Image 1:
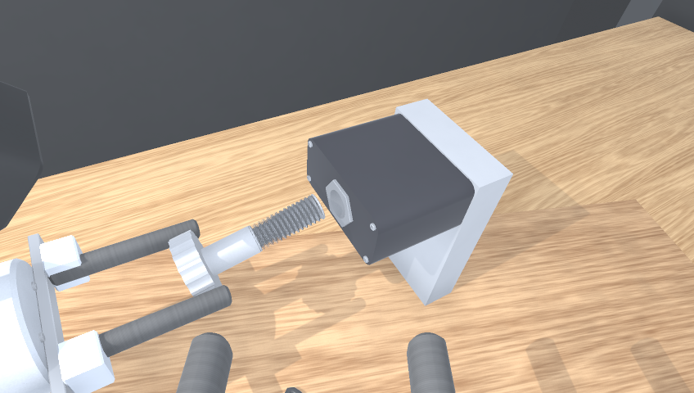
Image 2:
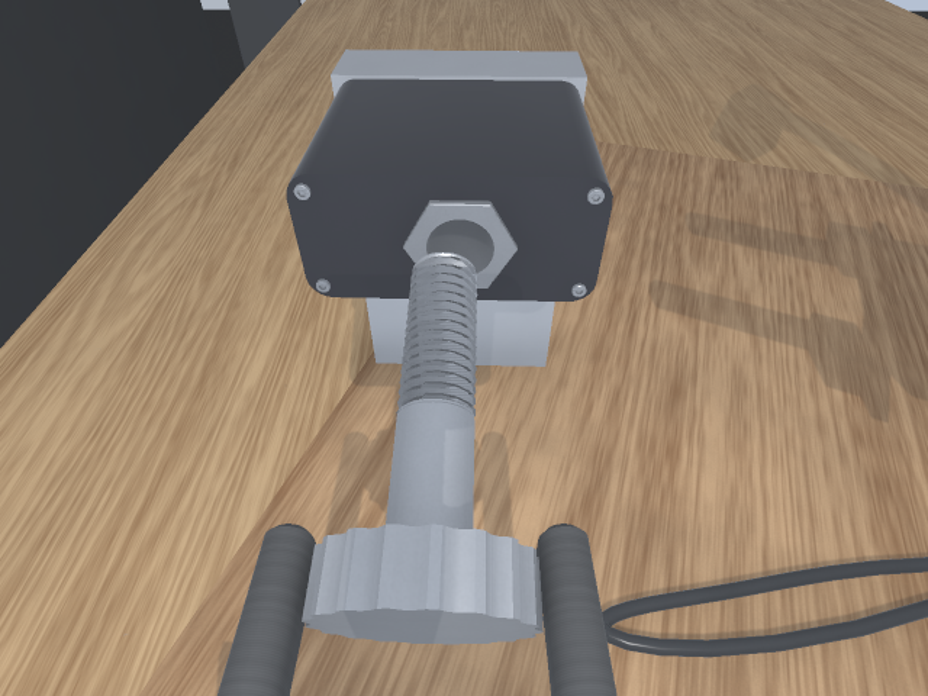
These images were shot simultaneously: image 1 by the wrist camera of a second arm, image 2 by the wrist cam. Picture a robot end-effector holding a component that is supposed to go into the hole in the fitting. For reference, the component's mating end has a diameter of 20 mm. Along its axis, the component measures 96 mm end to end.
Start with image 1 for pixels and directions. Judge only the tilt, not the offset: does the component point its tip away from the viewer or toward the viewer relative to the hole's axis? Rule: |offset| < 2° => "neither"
toward
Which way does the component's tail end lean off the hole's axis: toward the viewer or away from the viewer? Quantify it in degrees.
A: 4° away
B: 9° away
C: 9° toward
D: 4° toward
B
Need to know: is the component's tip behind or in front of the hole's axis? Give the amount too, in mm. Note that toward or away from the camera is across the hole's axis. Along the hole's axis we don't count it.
behind, 2.8 mm
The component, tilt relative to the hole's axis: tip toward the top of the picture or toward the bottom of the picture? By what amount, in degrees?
up, 7°
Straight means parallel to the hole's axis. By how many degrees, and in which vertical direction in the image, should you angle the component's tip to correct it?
7° down
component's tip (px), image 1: (318, 206)
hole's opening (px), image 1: (337, 204)
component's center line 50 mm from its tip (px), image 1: (252, 239)
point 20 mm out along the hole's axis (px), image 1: (311, 213)
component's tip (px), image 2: (444, 273)
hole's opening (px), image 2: (460, 249)
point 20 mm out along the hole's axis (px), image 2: (457, 288)
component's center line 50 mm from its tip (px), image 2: (435, 424)
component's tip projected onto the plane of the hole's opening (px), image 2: (446, 249)
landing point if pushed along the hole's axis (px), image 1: (334, 200)
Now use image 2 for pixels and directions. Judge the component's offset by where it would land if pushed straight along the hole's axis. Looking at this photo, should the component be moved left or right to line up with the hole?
It should be moved right.
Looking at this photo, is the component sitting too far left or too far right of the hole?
It's sitting too far left.
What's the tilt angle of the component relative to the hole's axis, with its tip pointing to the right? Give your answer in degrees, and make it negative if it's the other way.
-1
